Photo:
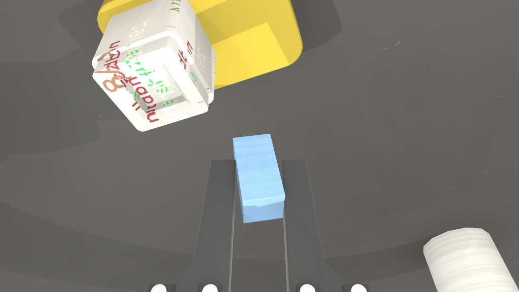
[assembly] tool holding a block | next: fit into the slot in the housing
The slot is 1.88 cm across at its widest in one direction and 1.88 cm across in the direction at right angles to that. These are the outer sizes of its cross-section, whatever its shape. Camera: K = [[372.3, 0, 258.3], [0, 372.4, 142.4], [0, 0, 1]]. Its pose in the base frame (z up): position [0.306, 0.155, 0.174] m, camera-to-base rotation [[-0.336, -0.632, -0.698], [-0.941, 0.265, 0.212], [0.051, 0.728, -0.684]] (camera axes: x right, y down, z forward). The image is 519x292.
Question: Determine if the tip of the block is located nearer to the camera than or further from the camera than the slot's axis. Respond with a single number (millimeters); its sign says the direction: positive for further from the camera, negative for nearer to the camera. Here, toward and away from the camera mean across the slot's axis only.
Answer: 16.7

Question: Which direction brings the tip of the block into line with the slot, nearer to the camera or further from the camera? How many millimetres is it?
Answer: 16.7 mm nearer

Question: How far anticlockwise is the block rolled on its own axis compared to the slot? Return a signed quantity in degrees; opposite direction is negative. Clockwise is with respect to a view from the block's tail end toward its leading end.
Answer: -20

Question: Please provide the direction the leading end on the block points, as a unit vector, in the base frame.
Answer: [0.06, 0.09, -0.99]

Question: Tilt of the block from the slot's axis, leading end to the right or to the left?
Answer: left

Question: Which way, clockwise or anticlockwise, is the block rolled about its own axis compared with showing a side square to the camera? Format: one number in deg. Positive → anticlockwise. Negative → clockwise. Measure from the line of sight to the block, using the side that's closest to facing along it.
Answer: -7

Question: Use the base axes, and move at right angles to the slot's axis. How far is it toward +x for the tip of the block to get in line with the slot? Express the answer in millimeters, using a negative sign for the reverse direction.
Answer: 34.4

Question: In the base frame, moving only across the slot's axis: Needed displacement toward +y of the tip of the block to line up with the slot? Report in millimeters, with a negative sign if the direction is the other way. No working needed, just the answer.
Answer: 28.3

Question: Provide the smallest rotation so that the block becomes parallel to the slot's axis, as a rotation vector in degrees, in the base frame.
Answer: [-5, 4, 0]

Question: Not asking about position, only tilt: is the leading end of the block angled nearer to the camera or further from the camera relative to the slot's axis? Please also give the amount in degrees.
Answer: 1 deg nearer

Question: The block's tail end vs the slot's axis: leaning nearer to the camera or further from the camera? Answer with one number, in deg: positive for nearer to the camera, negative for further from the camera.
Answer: -1
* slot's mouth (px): (153, 93)
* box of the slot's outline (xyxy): [118, 67, 185, 116]
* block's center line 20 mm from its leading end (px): (259, 186)
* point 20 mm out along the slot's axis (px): (145, 129)
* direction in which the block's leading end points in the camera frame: [-0.16, -0.74, 0.66]
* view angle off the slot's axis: 41 deg
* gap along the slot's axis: 10.1 mm
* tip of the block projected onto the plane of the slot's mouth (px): (250, 131)
